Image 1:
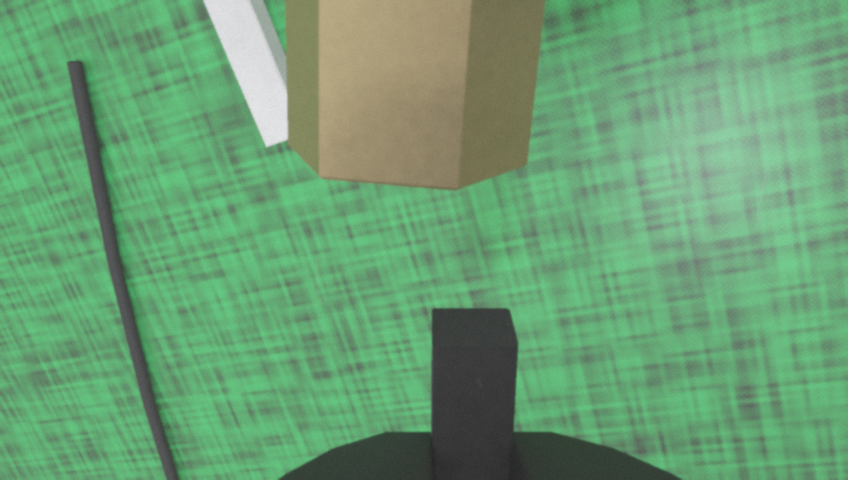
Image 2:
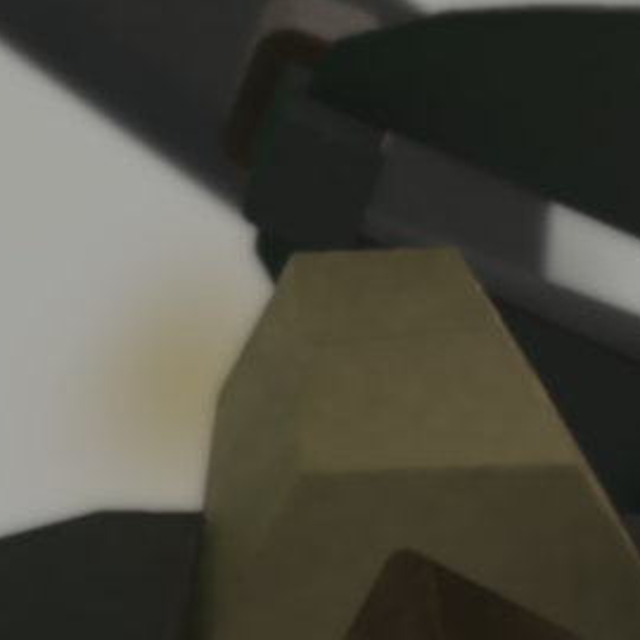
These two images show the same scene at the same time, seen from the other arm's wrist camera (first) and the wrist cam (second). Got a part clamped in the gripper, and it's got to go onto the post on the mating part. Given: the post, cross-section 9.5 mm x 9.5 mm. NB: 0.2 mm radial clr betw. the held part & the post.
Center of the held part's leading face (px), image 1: (405, 157)
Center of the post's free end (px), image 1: (473, 326)
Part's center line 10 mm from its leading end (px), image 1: (410, 46)
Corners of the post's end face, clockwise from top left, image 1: (431, 307), (509, 307), (519, 346), (432, 346)
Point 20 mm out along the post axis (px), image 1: (477, 156)
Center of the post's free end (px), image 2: (313, 189)
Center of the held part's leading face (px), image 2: (378, 387)
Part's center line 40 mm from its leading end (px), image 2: (428, 620)
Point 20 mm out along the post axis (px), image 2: (314, 246)
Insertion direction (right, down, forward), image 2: [0.01, -0.14, 0.99]
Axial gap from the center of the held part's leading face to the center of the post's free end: 21.9 mm
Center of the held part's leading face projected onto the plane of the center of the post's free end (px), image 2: (367, 303)
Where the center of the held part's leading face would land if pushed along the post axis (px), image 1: (407, 360)

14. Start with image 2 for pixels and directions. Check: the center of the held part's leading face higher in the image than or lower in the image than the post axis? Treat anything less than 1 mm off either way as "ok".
Lower

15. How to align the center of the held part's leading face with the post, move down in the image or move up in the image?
Up

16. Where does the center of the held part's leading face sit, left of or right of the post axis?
Right

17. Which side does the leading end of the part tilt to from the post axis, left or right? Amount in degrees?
Left, 1 degree

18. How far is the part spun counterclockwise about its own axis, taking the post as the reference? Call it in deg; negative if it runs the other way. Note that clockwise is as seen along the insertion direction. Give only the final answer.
-7

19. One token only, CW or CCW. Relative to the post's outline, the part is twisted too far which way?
CW

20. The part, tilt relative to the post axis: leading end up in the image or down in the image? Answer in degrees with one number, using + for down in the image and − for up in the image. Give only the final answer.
+3
